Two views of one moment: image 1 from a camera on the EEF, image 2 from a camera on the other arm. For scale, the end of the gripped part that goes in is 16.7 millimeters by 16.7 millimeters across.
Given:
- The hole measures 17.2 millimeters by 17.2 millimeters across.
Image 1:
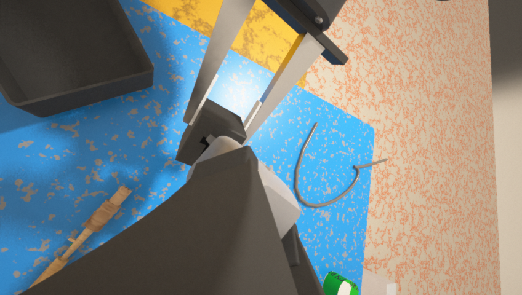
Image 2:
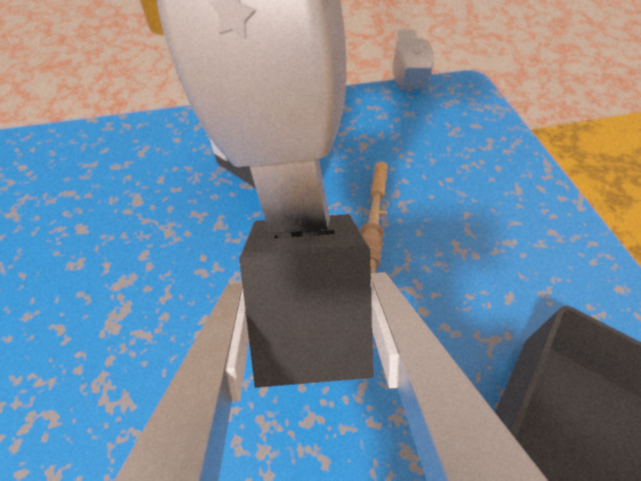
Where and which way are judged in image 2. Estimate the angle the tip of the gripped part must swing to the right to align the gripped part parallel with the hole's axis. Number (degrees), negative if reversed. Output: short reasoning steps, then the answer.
Tip at x=304, y=216
50 mm back along its center line: x=260, y=25
If it were straight, that would be at x=290, y=25
The difference has a component of 28.4 px to the left
At about 4.18 px/mm, that's 28.4 / 4.18 = 6.8 mm
Its back end leans asin(6.8 / 50) = 8° that way, so its tip points to the right
So: -8
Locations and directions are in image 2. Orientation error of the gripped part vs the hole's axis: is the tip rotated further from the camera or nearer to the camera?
Further
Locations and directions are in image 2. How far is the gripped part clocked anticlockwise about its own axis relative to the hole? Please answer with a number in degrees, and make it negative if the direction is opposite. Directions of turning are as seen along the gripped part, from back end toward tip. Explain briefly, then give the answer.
Across its tip, its midline runs from x=278, y=218 to x=331, y=214
Matched to the hole, that would run from x=277, y=222 to x=331, y=211
So it's rolled about 15° clockwise
So: -15
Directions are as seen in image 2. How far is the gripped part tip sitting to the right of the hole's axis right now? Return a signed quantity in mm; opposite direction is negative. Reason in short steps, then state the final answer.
Tip at x=304, y=216, hole at x=304, y=228
Gap along the axis ≈ 4.5 mm
Pushed straight in, it lands at x=305, y=231
Its miss has a component of 0.8 px to the right
Scale that way ≈ 3.37 px/mm
Offset = 0.8 / 3.37 = 0.2 mm
So: 0.2
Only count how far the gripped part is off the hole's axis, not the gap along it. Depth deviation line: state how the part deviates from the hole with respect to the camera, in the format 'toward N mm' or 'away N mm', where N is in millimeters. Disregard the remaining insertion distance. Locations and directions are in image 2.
toward 3.7 mm
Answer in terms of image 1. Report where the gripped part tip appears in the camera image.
x=211, y=151
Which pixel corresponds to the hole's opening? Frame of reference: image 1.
x=209, y=151
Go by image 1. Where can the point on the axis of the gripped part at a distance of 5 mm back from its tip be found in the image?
x=213, y=153
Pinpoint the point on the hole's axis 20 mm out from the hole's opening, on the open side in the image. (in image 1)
x=208, y=169
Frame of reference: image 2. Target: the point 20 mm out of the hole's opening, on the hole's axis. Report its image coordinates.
x=299, y=161
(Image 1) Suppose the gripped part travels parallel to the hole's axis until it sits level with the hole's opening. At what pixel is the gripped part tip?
x=211, y=147
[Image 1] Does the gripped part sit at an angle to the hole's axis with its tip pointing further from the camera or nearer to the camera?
Further
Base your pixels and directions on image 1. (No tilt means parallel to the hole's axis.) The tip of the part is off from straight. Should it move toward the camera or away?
toward
